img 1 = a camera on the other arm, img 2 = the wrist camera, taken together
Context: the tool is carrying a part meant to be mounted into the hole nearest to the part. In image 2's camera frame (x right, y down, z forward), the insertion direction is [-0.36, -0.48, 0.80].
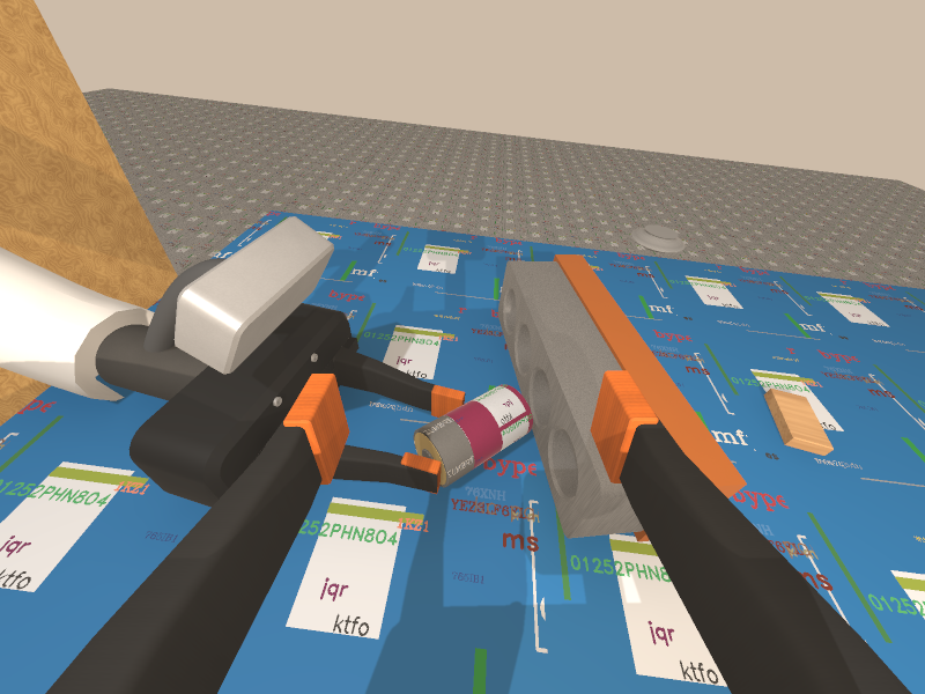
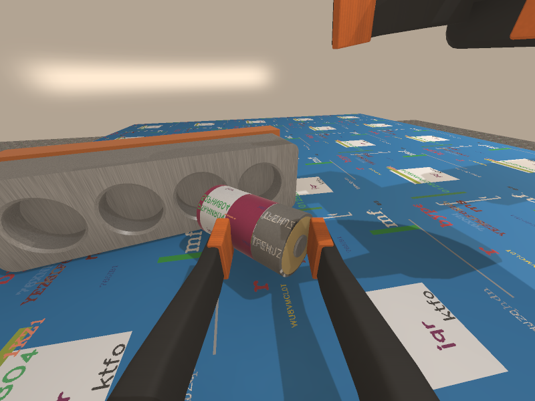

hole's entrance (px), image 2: (203, 197)
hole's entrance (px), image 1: (539, 397)
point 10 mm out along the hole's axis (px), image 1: (523, 398)
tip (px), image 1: (513, 409)
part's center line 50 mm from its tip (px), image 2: (280, 237)
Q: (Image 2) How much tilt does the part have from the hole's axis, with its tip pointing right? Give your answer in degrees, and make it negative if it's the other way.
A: -31
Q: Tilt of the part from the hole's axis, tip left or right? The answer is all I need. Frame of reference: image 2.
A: left
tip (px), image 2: (218, 208)
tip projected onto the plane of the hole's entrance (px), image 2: (214, 196)
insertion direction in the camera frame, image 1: [0.99, -0.02, 0.14]
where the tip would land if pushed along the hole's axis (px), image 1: (542, 407)
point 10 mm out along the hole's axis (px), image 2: (204, 204)
